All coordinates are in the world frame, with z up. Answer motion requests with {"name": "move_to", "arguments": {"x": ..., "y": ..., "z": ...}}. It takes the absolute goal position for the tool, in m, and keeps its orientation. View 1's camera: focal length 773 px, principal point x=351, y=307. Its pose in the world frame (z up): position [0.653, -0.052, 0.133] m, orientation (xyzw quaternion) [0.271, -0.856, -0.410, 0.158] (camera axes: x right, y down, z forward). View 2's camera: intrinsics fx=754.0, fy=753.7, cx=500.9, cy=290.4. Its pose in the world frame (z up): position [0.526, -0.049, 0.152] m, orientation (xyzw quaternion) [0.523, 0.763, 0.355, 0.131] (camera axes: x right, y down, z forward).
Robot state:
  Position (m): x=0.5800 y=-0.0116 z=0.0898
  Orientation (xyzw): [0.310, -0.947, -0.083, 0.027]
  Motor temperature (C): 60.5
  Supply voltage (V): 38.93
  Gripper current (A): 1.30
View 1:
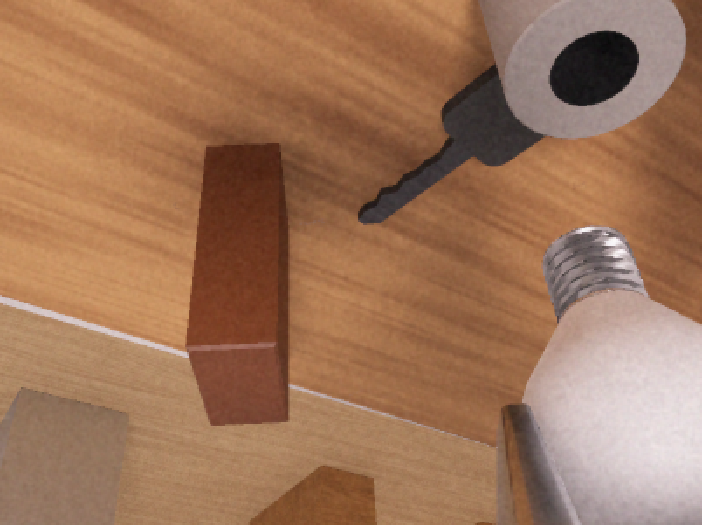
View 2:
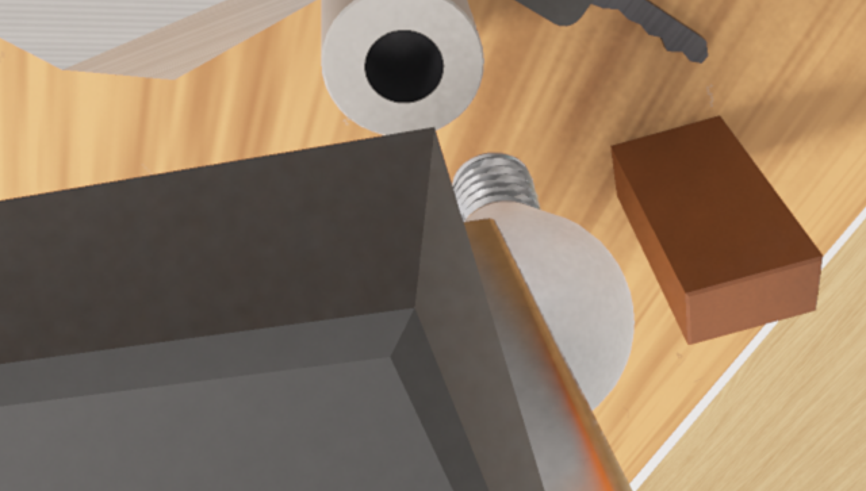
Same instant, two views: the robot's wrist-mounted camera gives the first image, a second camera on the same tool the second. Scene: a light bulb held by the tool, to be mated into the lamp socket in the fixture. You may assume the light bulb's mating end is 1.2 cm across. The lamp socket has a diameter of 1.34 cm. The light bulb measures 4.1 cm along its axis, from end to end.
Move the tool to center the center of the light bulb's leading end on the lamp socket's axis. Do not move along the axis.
{"name": "move_to", "arguments": {"x": 0.5803, "y": -0.0224, "z": 0.0898}}
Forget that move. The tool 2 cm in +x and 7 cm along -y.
{"name": "move_to", "arguments": {"x": 0.6000, "y": -0.0816, "z": 0.0898}}
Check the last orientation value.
[0.310, -0.947, -0.083, 0.027]
